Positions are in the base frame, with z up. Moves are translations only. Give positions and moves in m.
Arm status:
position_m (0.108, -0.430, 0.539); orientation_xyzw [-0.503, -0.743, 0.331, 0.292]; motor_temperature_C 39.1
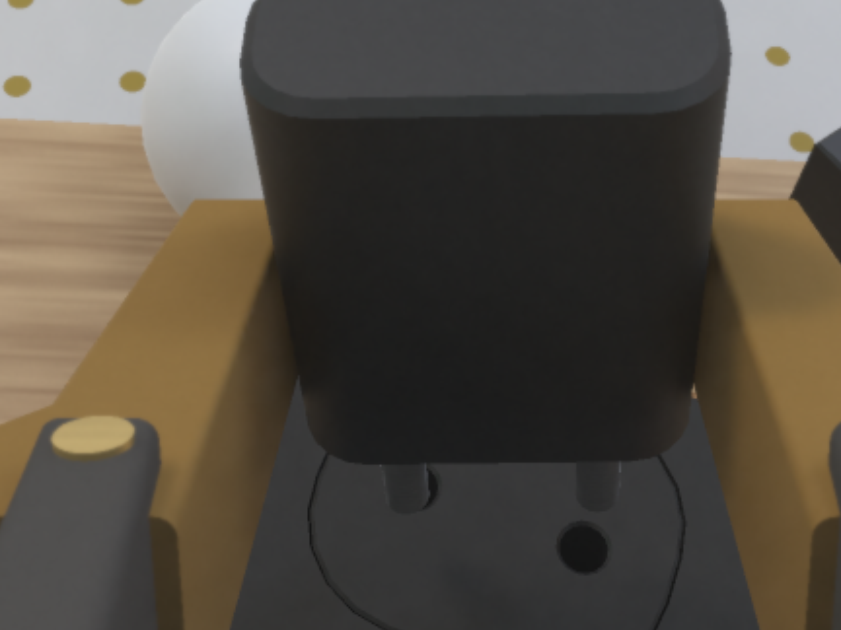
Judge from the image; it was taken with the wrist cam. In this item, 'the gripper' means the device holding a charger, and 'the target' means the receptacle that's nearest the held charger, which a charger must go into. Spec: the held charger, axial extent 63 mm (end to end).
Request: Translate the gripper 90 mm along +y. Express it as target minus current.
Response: (0.000, 0.090, 0.000)
